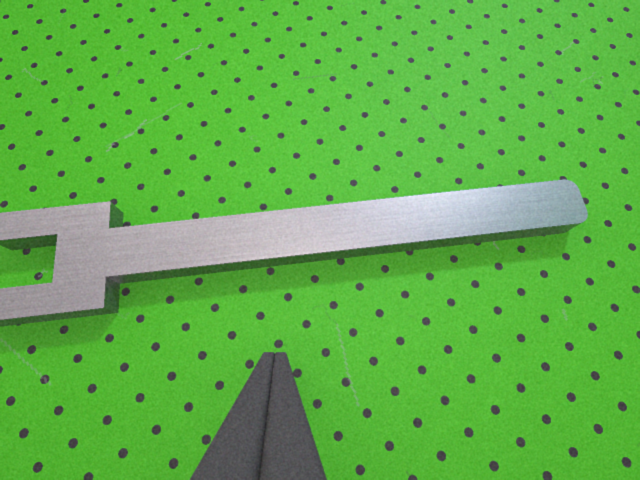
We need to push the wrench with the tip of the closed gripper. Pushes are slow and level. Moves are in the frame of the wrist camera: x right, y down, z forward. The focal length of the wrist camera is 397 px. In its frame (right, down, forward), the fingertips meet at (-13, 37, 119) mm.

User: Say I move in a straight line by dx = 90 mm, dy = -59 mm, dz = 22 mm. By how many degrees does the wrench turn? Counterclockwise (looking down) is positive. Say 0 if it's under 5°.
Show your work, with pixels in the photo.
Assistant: The push goes from (275, 362) to (536, 175).
In the photo, it goes mostly right.
The center of mass is at (269, 239).
The push's line passes below the center of mass.
Pushing right, below the center of mass, turns it counterclockwise.
Answer: 10

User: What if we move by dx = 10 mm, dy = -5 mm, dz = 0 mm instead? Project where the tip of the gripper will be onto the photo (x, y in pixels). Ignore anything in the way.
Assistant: (310, 345)

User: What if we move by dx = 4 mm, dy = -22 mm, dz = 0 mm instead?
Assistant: (289, 288)

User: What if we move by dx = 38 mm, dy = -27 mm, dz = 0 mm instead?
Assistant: (402, 272)

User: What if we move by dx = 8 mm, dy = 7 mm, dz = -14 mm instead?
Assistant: (300, 406)
